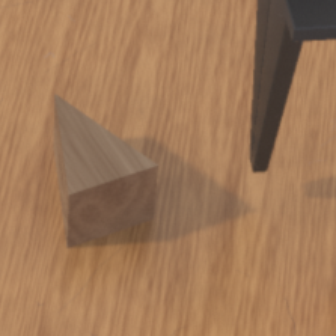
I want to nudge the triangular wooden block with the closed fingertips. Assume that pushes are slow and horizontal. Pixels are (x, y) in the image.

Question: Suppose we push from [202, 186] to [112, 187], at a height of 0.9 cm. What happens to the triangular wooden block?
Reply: It slides, and turns clockwise by about 25° (seen from above).
